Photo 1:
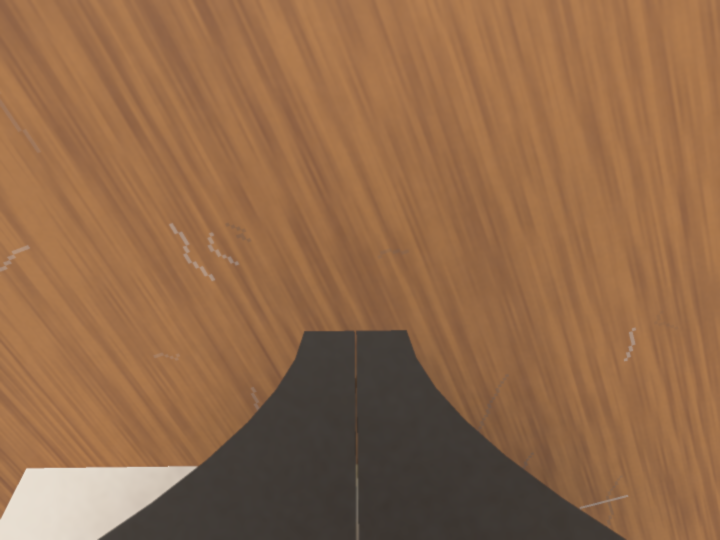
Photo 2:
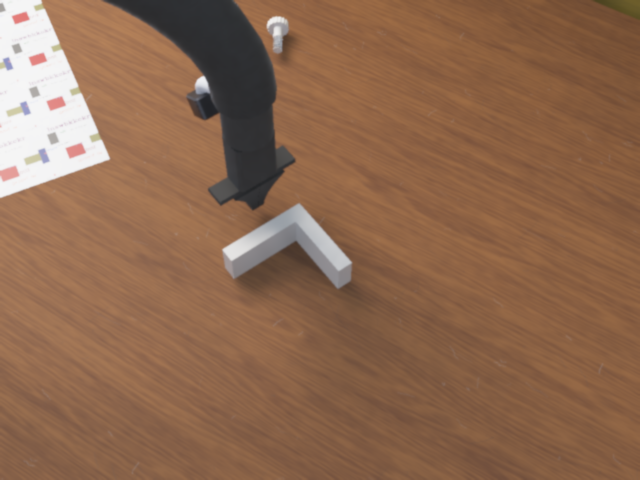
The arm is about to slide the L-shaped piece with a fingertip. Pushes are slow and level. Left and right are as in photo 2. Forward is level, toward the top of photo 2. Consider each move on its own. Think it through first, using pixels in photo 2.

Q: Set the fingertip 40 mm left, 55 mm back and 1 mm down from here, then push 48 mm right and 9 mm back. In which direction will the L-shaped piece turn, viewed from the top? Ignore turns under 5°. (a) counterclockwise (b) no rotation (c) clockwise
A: Center of mass: [291, 245]
Path: [211, 251] to [261, 260]
Looking along the push, its line passes 19 mm right of the center of mass.
Pushing on the right turns it counterclockwise.
Answer: a

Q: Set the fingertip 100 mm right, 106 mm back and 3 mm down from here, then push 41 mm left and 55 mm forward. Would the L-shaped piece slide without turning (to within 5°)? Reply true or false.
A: Center of mass: [291, 245]
Path: [358, 300] to [314, 249]
Looking along the push, its line passes 18 mm right of the center of mass.
Pushing on the right turns it counterclockwise.
Answer: false

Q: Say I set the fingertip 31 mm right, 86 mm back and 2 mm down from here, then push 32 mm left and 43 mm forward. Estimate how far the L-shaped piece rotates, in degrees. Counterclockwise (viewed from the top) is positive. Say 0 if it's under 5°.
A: Center of mass: [291, 245]
Path: [285, 281] to [253, 242]
Looking along the push, its line passes 26 mm left of the center of mass.
Pushing on the left turns it clockwise.
Answer: -15

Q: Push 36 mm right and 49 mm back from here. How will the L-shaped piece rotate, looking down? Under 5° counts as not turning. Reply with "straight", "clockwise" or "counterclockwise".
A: Center of mass: [291, 245]
Path: [255, 204] to [291, 246]
The line of the push goes through the center of mass.
That leaves almost no lever to turn it.
Answer: straight

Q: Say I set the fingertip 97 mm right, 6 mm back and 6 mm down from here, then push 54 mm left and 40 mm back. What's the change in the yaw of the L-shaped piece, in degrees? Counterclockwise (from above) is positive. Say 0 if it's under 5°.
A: Center of mass: [291, 245]
Path: [353, 212] to [298, 246]
Looking along the push, its line passes 1 mm left of the center of mass.
That leaves almost no lever to turn it.
Answer: 0

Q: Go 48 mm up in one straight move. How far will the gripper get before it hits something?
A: Path of the gripper's tip: [255, 204] to [252, 175]
Height above the table: 14 mm to 62 mm
Nothing is in the way.
Answer: All the way
